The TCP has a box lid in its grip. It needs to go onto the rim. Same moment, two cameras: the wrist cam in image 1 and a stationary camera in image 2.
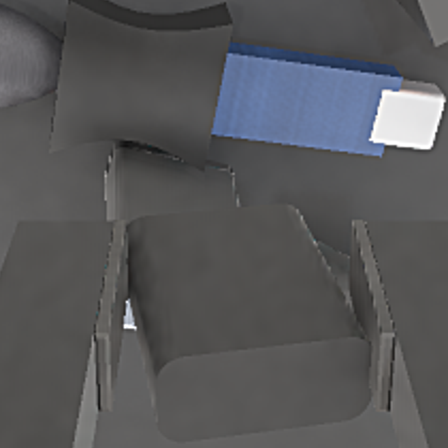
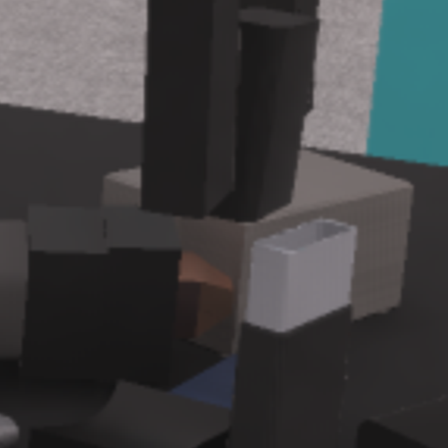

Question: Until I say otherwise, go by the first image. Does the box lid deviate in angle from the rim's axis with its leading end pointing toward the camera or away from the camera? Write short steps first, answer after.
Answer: If it were straight, the box lid would be seen about 30° from end-on
It's seen about 33° from end-on
Its tail end leans 33 - 30 = 3° away from the camera, so its leading end points toward the camera
Final answer: toward

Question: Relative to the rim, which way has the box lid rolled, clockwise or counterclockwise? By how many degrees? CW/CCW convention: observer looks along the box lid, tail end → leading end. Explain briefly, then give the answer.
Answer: Across its leading end, its midline runs from (122, 255) to (300, 237)
Matched to the rim, that would run from (125, 231) to (296, 260)
So it's rolled about 17° counterclockwise
Final answer: counterclockwise, 17°

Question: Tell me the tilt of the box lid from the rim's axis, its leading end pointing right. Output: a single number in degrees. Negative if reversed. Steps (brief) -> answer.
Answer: Leading end at (212, 246)
30 mm back along its center line: (260, 373)
If it were straight, that would be at (236, 370)
The difference has a component of 24.1 px right
At about 8.31 px/mm, that's 24.1 / 8.31 = 2.9 mm
Its tail end leans asin(2.9 / 30) = 6° that way, so its leading end points left
Final answer: -6

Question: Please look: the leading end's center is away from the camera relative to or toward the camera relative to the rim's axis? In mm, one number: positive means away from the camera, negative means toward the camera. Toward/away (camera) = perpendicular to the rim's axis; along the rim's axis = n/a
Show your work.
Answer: The first image: leading end at (212, 246), rim at (187, 317)
The second image: leading end at (239, 206), rim at (306, 235)
Let g be the gap along the axis, d the offset away from the first image's camera, and s the offset to the right in the first image
s ≈ 5.3 mm
In the first image it looks -9.5 mm out along the axis: 0.55 g + 0.83 d - 0.02 s = -9.5
In the second image it looks 3.8 mm out along the axis: 0.96 g - 0.04 d + 0.29 s = 3.8
Solving: g = 1.8 mm, d = -12.5 mm
Final answer: -12.5

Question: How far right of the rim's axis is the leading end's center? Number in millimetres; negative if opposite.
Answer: 5.3

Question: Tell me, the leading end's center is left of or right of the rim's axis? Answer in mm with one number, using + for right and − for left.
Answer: 5.3
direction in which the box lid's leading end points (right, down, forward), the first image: [-0.19, -0.43, 0.88]
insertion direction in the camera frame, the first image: [-0.09, -0.42, 0.90]
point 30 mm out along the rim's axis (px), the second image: (325, 63)
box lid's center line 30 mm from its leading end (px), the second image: (267, 35)
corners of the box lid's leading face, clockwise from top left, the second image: (180, 211), (228, 189), (295, 202), (252, 225)
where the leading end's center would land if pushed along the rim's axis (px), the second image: (238, 217)
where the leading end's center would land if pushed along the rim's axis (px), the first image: (211, 239)

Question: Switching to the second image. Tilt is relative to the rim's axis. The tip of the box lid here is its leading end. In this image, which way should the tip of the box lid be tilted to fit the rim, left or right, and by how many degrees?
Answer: Right, 3 degrees

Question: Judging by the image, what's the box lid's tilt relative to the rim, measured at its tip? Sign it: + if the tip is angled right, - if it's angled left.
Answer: -3°
